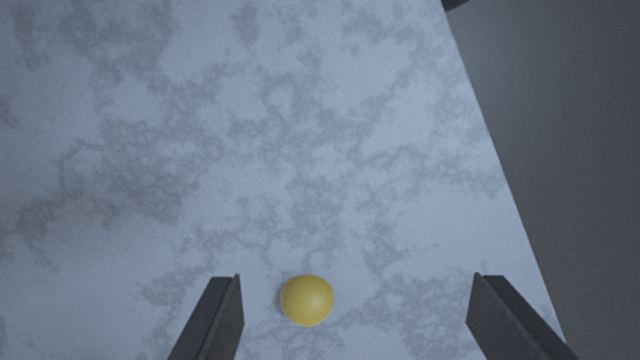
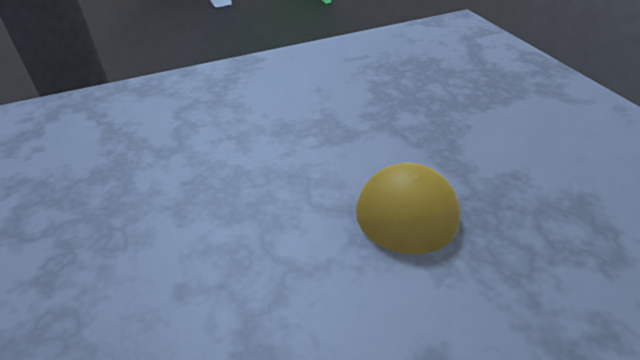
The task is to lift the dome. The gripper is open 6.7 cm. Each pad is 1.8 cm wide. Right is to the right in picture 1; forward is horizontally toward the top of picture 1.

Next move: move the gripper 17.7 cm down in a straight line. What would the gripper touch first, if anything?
Nothing
